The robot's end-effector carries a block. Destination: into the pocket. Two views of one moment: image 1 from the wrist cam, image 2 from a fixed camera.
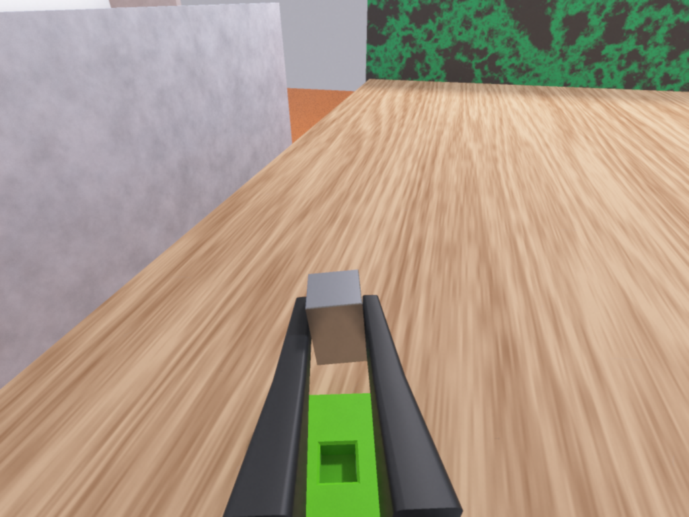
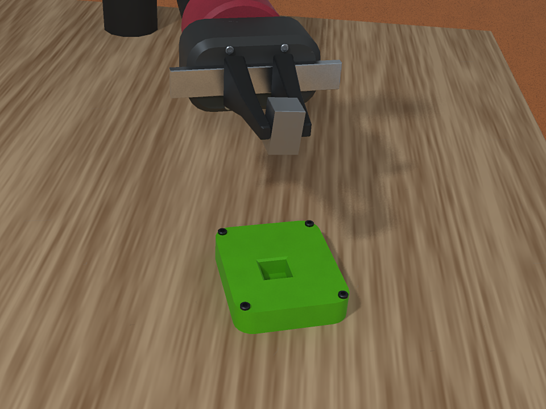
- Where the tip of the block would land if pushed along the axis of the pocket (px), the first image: (343, 461)
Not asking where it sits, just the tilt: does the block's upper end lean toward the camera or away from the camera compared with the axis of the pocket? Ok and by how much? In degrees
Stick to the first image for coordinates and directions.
0°
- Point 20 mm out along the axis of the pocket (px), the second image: (277, 242)
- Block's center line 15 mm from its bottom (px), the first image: (337, 314)
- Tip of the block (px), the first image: (341, 344)
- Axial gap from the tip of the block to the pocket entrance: 85.8 mm
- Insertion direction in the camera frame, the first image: [0.01, 0.81, 0.58]
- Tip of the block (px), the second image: (279, 147)
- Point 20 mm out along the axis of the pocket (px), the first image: (337, 440)
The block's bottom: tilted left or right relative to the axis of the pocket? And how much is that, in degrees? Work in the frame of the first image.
5° right
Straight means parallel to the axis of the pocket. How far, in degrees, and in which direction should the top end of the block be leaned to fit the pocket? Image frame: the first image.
5° to the right
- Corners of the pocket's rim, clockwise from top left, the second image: (258, 260), (286, 257), (293, 275), (264, 278)
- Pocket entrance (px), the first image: (338, 461)
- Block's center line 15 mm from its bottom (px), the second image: (283, 123)
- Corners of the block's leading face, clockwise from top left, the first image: (318, 329), (363, 325), (367, 361), (317, 365)
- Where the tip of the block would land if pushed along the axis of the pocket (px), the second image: (271, 268)
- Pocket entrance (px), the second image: (275, 268)
